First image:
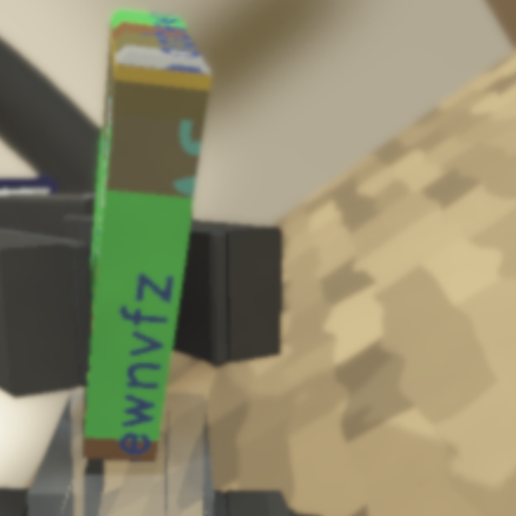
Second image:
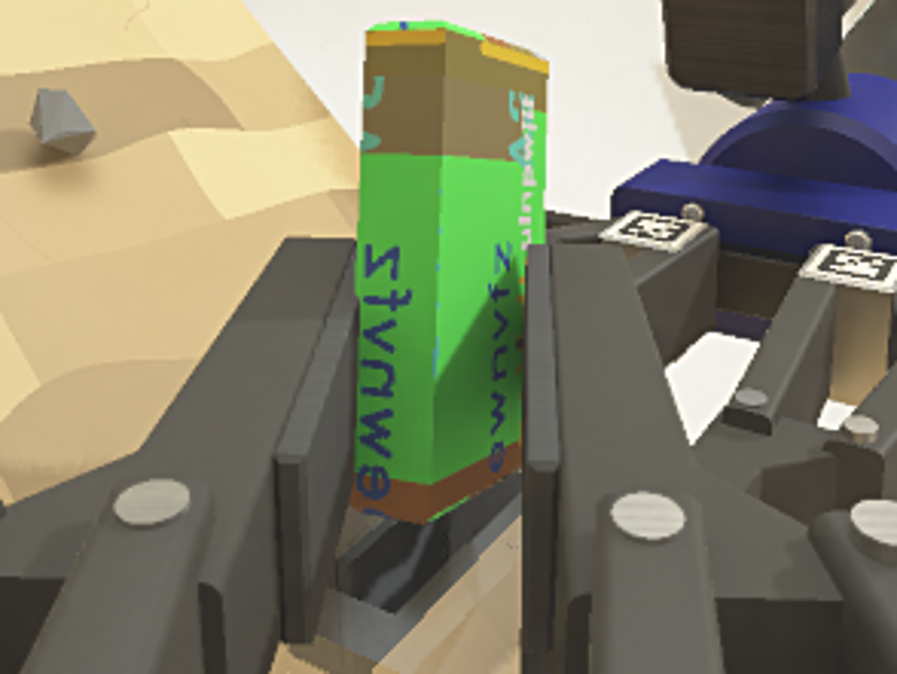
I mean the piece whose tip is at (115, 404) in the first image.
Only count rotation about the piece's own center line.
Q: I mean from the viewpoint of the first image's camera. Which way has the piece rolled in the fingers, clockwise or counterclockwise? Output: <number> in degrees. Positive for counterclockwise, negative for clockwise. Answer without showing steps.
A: -23
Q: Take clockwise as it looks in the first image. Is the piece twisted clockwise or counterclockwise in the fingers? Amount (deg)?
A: clockwise, 23°
